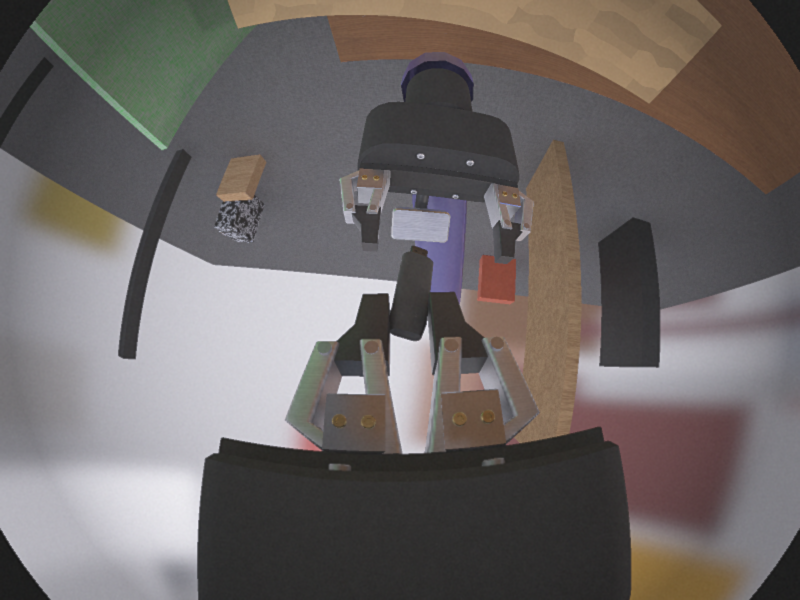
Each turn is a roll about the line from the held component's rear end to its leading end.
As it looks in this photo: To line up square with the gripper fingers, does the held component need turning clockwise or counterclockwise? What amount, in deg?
19° counterclockwise

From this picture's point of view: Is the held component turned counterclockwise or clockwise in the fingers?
Clockwise

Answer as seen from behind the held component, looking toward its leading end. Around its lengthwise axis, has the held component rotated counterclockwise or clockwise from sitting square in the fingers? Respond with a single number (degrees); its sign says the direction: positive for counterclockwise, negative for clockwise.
-19
